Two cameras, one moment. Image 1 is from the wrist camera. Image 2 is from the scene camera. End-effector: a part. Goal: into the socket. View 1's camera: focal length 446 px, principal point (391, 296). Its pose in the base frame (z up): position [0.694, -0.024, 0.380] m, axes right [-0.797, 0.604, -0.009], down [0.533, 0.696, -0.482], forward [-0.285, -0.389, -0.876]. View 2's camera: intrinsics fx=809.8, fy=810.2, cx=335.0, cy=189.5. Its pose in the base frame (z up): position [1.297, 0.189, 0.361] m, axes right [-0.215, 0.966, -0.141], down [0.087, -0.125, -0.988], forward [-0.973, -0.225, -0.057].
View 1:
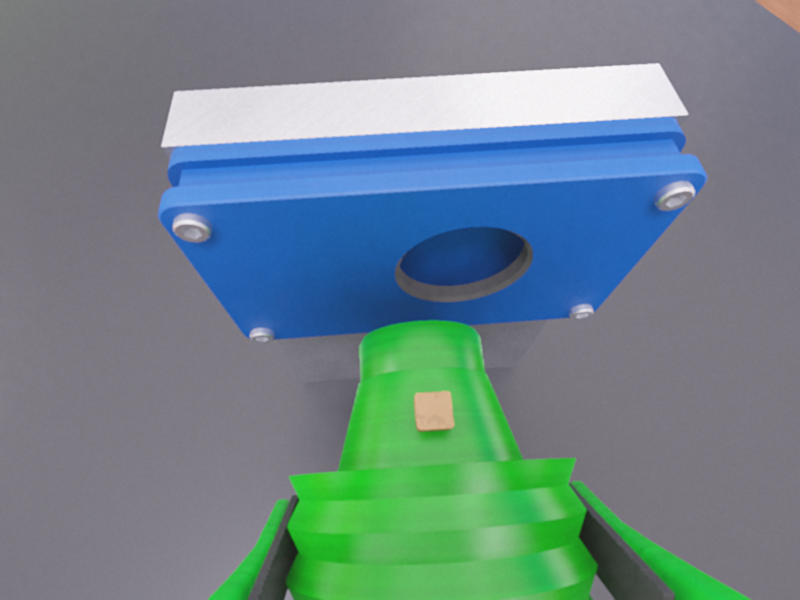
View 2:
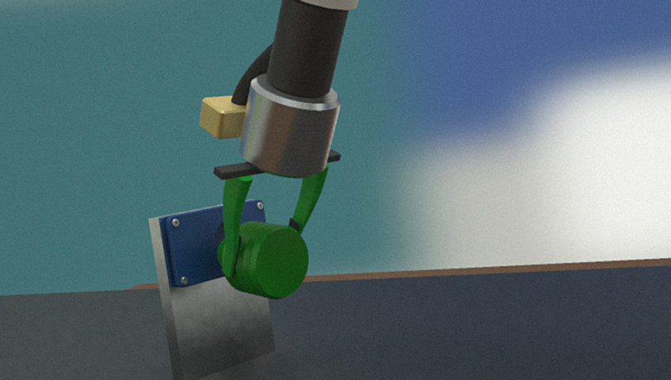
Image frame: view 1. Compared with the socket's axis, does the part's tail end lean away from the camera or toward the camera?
Away
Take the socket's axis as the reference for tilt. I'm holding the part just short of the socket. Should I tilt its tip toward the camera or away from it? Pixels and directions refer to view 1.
Away from the camera.
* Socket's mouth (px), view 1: (463, 269)
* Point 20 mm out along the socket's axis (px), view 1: (478, 351)
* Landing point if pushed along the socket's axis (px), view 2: (221, 252)
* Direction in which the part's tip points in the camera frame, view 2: [-0.69, -0.06, 0.72]
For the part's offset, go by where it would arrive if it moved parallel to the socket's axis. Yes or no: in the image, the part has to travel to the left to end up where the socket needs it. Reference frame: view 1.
No
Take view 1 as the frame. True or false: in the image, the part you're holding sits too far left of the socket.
True
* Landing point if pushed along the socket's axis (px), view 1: (414, 295)
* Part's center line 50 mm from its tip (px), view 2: (268, 260)
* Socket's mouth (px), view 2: (230, 237)
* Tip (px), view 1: (419, 339)
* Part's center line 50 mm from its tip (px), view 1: (440, 589)
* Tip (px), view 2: (230, 252)
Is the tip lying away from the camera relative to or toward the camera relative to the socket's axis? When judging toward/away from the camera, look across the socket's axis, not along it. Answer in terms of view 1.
Away
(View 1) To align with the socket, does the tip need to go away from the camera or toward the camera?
Toward
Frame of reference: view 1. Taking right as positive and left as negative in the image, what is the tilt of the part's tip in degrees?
2°
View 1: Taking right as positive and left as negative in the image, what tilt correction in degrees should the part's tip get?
-2°
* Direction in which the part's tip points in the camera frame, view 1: [-0.06, -0.92, 0.38]
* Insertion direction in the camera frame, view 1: [-0.08, -0.87, 0.48]
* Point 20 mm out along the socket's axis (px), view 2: (244, 237)
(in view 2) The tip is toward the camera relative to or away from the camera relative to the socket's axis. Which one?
Toward
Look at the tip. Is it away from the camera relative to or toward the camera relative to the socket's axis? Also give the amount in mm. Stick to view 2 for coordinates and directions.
Toward, 8.7 mm
